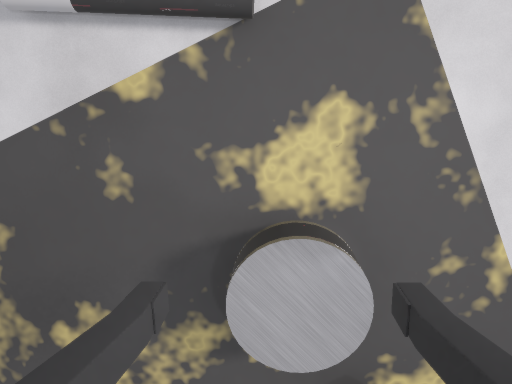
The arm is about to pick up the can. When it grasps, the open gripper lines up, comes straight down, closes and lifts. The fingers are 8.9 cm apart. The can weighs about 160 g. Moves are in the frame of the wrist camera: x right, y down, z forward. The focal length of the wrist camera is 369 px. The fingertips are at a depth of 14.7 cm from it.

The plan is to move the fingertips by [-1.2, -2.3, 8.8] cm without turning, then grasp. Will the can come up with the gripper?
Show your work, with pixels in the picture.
Open fingertips: [182, 222] and [321, 221]
Their height above the table: 0.4 cm
Way in: a finger hits the can at [329, 248].
Answer: No

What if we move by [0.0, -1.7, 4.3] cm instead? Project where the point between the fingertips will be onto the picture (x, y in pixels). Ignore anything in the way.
[273, 240]

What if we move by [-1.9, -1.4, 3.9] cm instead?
[235, 247]
